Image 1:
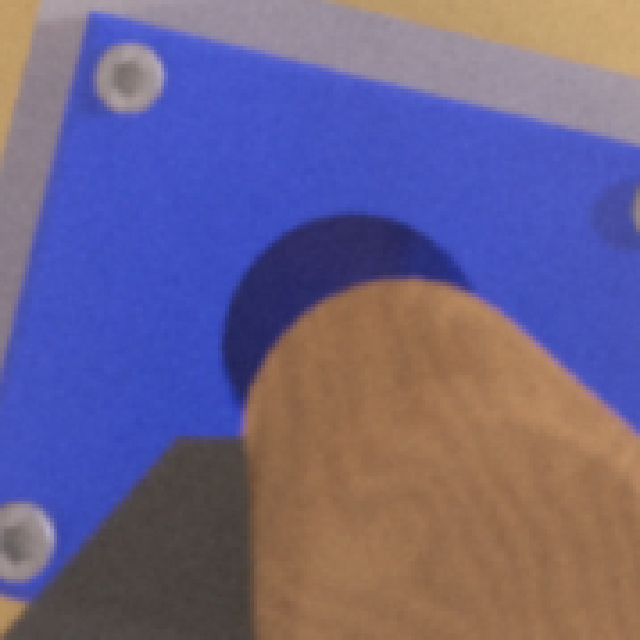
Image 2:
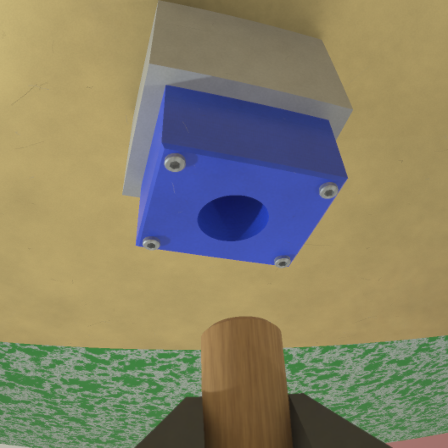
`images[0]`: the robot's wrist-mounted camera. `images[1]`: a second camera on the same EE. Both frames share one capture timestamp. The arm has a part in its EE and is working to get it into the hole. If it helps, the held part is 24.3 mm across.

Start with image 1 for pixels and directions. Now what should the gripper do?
It's lined up and straight, so push it straight in.
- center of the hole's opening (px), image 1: [355, 354]
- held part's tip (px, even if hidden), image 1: [404, 451]
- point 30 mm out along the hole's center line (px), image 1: [384, 410]
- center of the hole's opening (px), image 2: [233, 219]
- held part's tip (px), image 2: [240, 331]
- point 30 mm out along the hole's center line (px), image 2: [238, 290]
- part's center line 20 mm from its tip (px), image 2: [244, 393]
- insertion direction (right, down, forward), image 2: [0.00, -0.74, 0.67]
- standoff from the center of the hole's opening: 45 mm
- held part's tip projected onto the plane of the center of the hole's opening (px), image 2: [233, 219]
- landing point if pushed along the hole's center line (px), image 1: [356, 357]

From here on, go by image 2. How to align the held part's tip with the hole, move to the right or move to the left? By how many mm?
0 mm
